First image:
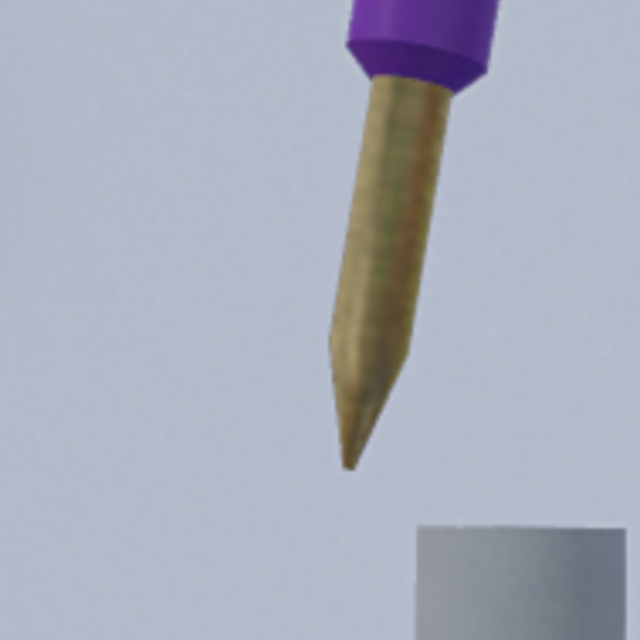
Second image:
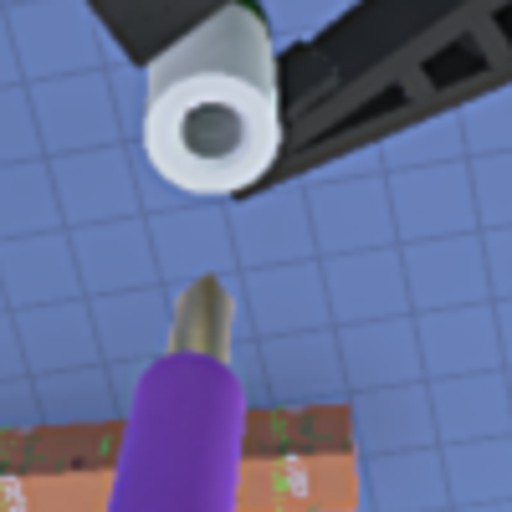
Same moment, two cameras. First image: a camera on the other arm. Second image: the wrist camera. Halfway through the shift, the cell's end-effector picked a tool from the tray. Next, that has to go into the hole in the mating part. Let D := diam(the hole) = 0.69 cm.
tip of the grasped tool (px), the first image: [348, 469]
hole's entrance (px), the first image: [521, 526]
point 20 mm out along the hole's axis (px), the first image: [525, 229]
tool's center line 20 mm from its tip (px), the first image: [394, 194]
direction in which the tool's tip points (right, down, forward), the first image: [-0.17, 0.99, 0.03]
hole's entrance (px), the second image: [211, 134]
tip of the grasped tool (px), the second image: [210, 274]
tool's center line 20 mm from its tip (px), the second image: [197, 355]
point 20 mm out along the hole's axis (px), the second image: [212, 228]
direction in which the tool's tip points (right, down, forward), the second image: [0.10, -0.33, 0.94]
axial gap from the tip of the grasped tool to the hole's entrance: 3.8 mm
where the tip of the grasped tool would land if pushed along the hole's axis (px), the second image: [210, 256]
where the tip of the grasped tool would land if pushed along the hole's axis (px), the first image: [347, 522]
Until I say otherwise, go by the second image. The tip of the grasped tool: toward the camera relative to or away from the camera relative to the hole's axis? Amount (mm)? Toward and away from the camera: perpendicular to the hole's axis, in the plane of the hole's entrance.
away, 15.1 mm
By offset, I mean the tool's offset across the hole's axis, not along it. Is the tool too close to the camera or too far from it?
Too far
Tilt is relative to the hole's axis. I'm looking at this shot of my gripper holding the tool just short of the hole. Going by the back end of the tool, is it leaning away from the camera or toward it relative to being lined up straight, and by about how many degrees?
Toward the camera, 8°
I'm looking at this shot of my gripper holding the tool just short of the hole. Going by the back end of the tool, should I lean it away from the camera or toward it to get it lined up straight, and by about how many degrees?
Away from the camera, 8°
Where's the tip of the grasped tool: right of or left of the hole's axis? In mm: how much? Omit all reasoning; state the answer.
left, 0.2 mm
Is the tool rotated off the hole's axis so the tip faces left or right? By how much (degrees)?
right, 4°
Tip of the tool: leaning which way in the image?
Right
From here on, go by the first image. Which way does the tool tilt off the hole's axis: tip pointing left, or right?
left
